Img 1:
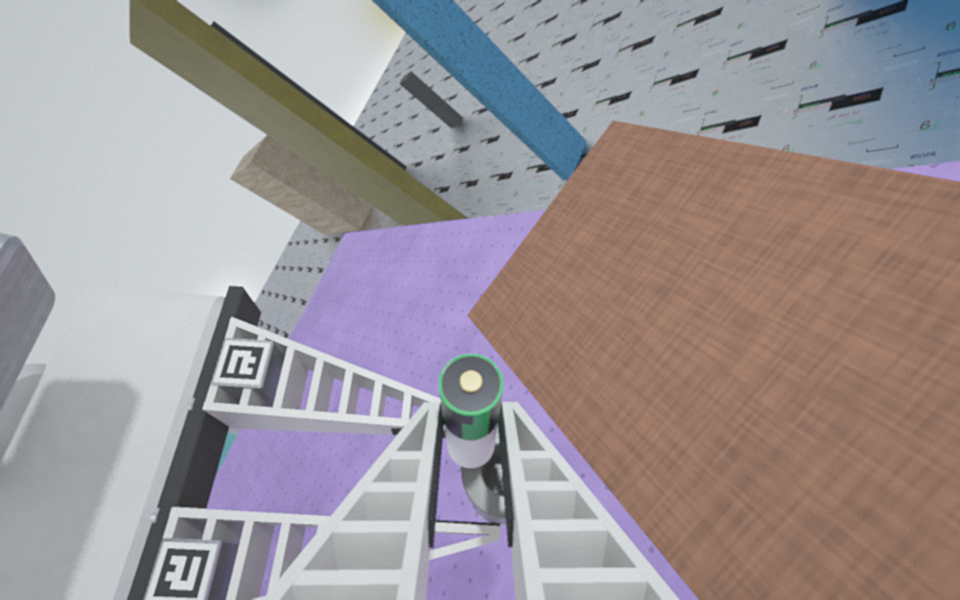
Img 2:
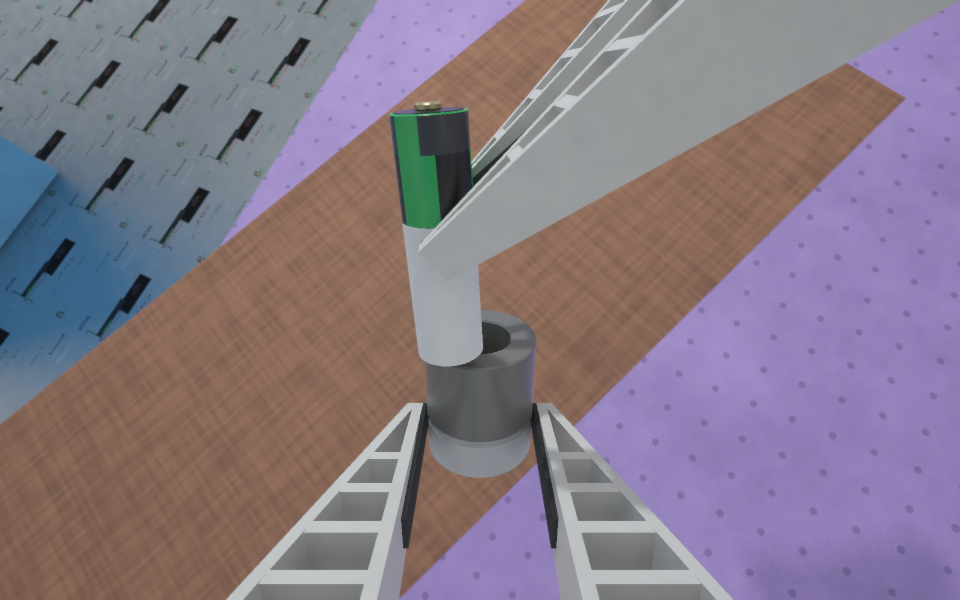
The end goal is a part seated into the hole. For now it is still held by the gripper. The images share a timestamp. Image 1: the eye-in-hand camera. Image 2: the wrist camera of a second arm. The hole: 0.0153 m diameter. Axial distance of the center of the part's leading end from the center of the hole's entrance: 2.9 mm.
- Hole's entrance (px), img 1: (506, 469)
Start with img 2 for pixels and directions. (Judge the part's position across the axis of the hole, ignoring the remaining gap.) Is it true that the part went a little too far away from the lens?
No
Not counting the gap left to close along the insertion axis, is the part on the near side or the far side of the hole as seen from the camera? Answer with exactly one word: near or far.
near
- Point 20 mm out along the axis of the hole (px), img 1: (507, 456)
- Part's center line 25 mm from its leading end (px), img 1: (470, 418)
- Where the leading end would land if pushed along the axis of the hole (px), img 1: (471, 446)
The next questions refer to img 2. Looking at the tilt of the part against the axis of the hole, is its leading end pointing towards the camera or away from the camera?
Towards
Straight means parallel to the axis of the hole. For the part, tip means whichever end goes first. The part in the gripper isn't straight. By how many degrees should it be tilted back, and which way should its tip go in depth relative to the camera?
3°, tip away from the camera
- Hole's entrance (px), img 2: (479, 335)
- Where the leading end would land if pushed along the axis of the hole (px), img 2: (451, 361)
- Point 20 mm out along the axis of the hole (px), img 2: (479, 260)
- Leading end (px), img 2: (451, 350)
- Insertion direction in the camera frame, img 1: [0.03, 0.47, 0.88]
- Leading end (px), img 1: (470, 444)
